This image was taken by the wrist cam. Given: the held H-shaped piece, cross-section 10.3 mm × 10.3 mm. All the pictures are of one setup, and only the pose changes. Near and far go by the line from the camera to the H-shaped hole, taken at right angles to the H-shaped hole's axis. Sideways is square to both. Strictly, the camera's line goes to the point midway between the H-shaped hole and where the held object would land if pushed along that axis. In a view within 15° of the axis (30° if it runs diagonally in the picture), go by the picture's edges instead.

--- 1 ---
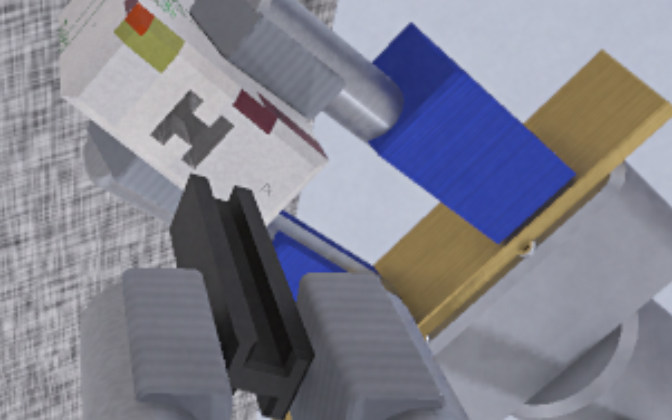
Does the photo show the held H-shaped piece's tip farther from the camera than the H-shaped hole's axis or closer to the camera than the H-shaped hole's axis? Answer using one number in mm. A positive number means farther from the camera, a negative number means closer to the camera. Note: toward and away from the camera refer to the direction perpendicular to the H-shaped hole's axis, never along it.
4.2
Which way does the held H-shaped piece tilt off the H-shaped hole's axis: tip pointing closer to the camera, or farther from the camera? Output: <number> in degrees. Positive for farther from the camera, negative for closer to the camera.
0.0
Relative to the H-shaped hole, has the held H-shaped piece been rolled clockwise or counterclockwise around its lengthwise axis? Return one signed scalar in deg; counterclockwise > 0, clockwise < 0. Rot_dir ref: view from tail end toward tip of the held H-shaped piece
22.6
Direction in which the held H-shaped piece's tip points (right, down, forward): [-0.02, -0.49, 0.87]
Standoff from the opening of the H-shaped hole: 23.1 mm

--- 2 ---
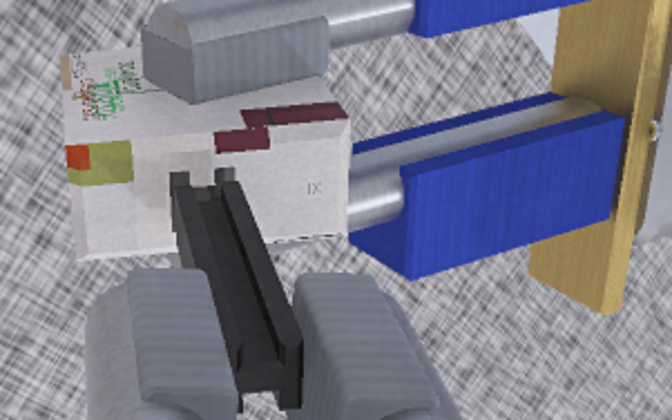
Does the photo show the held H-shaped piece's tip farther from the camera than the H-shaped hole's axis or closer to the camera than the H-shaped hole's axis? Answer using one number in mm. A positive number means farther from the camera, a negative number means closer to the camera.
0.0
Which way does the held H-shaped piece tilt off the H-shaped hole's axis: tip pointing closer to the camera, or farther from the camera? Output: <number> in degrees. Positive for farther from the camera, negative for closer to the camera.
0.0
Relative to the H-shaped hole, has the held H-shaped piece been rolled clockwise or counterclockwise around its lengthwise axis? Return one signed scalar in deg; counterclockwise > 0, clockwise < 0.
0.0
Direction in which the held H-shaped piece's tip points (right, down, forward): [-0.03, -0.48, 0.88]
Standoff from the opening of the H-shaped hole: 4.5 mm

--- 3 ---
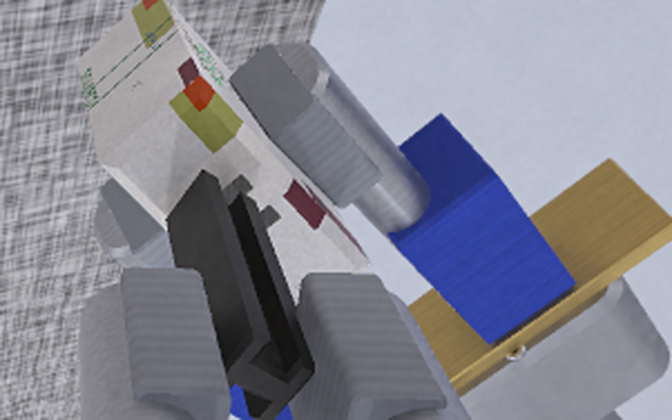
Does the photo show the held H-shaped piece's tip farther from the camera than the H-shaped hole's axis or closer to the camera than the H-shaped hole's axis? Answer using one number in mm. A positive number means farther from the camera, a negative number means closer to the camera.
-3.6
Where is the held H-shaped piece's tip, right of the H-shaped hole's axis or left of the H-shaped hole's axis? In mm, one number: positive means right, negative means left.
-3.3
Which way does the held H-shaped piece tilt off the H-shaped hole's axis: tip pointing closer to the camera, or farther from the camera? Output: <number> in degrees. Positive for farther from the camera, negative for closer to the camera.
1.7
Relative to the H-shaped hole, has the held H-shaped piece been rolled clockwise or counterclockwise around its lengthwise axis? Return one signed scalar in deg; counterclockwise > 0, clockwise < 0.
15.1
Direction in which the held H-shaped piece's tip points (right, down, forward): [-0.02, -0.49, 0.87]
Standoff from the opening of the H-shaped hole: 0.4 mm

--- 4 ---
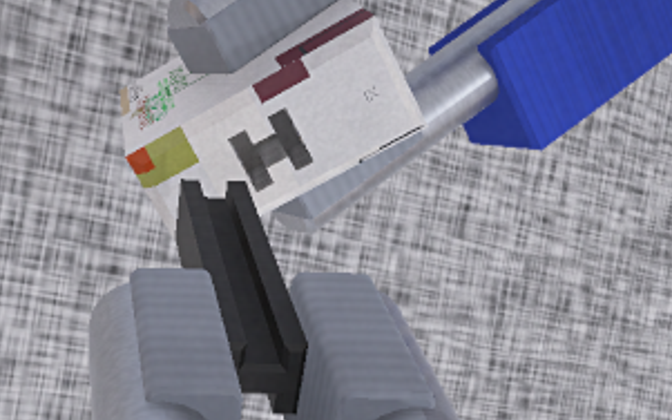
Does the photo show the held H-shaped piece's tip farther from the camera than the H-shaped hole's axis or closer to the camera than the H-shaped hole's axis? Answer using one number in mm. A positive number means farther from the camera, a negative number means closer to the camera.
1.6
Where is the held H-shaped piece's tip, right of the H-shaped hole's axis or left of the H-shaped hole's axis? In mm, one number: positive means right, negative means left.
-12.6
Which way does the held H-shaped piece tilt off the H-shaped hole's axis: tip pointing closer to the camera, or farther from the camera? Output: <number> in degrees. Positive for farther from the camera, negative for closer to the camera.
-6.8
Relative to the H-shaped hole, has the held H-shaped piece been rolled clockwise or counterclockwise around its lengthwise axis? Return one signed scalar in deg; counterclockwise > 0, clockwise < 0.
-32.9
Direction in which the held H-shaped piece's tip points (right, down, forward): [-0.02, -0.49, 0.87]
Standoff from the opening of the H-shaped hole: 10.4 mm

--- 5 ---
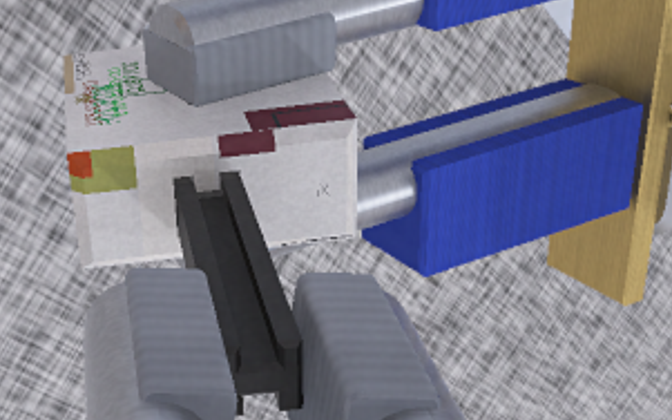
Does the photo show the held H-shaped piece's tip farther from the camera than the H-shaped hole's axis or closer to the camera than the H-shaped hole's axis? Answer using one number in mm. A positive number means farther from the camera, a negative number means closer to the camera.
0.0
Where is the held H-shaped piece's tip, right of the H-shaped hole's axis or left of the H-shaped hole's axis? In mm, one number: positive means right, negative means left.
0.0
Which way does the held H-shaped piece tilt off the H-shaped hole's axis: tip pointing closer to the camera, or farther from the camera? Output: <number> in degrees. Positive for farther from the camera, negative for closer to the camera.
0.0
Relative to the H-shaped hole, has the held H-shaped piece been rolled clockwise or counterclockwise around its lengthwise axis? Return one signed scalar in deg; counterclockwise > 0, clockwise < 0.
0.0
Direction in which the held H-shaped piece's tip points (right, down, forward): [-0.02, -0.49, 0.87]
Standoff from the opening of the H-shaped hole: 1.3 mm

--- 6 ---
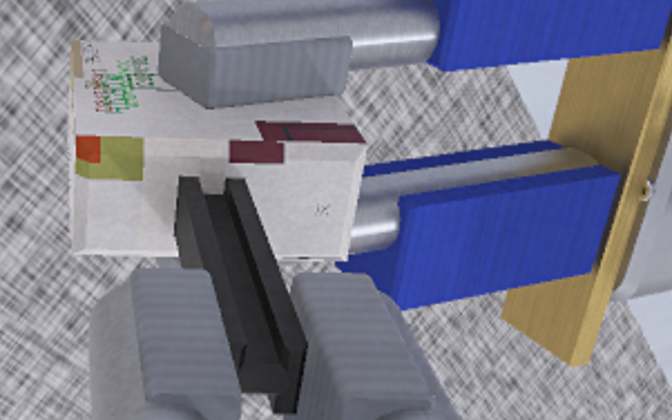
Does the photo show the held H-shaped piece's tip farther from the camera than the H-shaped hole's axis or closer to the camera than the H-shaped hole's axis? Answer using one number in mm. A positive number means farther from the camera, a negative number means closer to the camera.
0.0
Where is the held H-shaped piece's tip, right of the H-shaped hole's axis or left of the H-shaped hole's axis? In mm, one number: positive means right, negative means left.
0.0
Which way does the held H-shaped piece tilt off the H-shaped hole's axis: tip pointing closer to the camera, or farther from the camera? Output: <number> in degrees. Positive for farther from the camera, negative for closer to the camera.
0.0
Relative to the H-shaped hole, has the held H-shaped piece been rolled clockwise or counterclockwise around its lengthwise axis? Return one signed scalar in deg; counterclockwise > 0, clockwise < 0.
0.0
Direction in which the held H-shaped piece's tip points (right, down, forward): [-0.02, -0.49, 0.87]
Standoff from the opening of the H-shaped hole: 0.1 mm

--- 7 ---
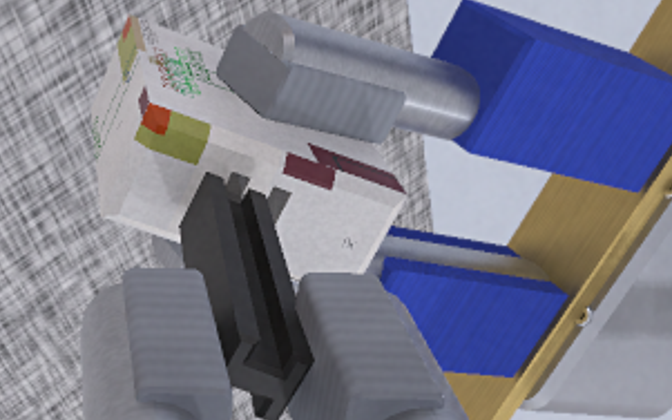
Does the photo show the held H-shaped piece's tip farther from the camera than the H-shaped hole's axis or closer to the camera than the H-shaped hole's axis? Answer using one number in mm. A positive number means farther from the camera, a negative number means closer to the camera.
-3.1
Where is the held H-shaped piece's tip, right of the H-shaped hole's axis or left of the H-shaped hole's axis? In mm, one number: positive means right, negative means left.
-3.9
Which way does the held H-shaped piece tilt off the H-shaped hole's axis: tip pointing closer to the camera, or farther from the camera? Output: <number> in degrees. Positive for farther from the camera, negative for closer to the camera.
1.0
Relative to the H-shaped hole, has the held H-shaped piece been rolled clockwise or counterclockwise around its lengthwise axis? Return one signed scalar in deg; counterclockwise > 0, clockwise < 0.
-1.4
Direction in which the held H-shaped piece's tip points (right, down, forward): [0.03, -0.49, 0.87]
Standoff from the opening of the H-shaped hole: 2.4 mm
